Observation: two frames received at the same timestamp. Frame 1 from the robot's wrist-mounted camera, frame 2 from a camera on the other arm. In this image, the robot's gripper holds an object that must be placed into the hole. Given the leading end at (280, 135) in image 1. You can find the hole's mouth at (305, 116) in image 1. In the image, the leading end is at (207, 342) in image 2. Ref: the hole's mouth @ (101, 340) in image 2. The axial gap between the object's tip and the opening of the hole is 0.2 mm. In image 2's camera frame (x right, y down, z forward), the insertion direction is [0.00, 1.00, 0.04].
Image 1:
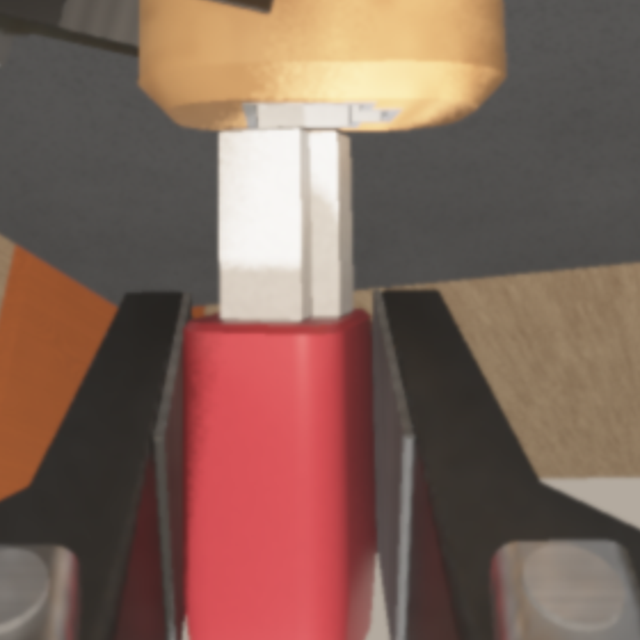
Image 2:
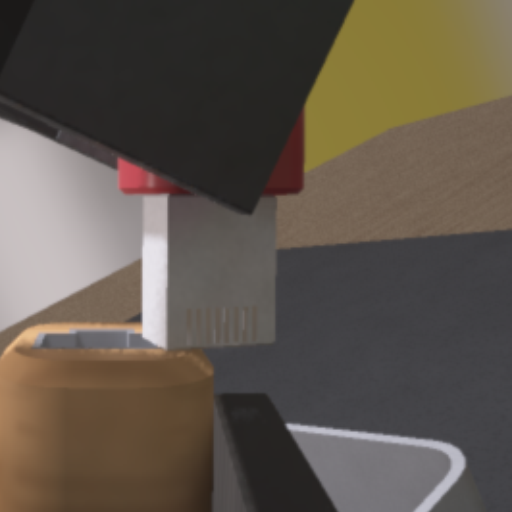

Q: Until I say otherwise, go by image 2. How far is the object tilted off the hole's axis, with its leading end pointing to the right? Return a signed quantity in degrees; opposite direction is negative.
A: 0
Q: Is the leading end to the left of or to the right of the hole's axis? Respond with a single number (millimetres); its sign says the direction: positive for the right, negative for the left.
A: 11
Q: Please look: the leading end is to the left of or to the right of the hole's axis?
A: Right
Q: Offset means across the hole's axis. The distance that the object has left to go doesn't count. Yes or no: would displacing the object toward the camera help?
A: No
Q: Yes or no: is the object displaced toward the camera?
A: Yes
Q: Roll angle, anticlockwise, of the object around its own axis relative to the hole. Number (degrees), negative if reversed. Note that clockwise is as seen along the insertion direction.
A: 17
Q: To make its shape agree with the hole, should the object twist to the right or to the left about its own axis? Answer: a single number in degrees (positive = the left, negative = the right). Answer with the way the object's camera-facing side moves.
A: 17
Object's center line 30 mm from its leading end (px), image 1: (284, 504)
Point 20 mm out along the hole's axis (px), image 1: (309, 399)
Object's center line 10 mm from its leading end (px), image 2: (208, 244)
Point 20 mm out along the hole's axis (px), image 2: (101, 148)
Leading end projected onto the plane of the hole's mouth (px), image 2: (207, 343)
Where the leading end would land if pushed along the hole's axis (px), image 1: (280, 133)
